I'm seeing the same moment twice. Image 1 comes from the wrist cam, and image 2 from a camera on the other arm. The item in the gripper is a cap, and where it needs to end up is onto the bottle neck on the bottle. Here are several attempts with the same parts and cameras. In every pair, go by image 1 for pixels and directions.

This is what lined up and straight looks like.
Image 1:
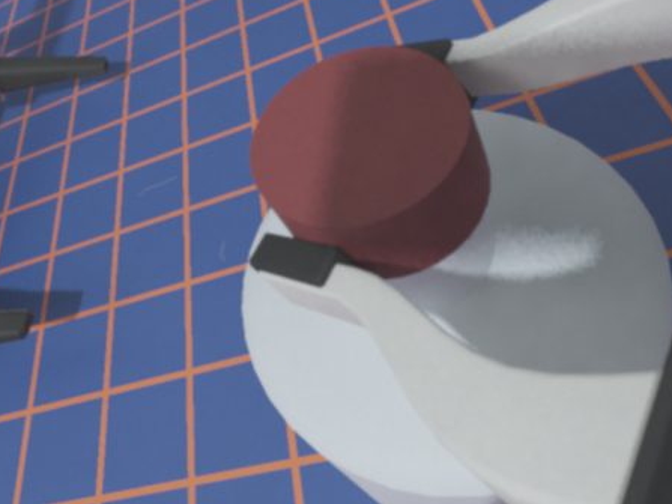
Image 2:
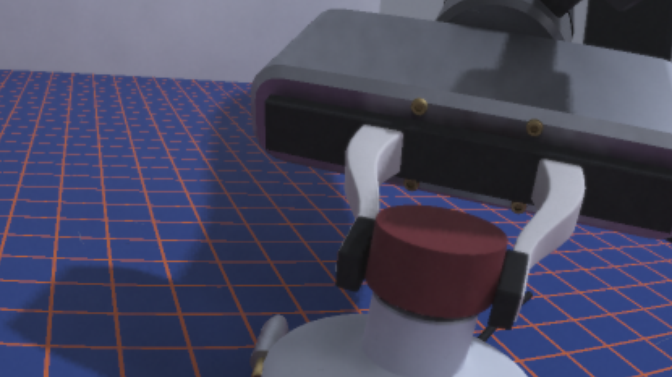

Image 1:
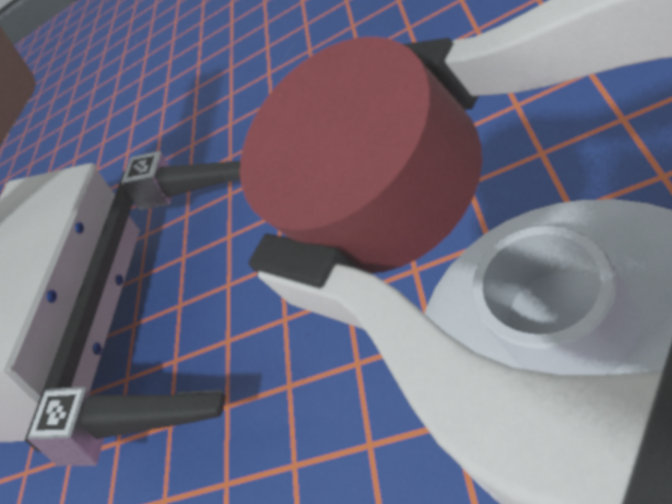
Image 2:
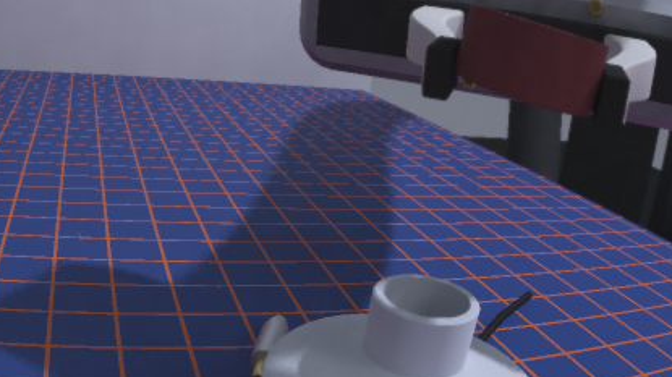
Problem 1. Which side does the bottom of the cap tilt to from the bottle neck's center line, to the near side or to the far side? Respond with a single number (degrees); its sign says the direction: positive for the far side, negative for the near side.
5
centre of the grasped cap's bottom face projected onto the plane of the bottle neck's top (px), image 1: (511, 337)
